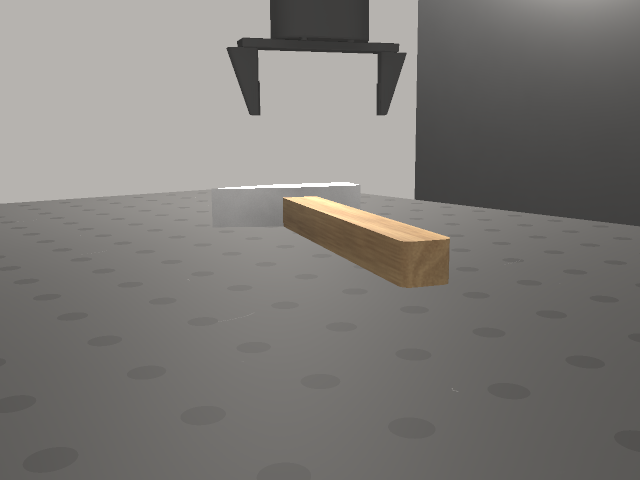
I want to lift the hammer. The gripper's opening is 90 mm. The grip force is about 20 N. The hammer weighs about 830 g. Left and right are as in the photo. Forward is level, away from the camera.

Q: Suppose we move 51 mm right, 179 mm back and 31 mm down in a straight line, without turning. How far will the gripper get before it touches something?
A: All the way
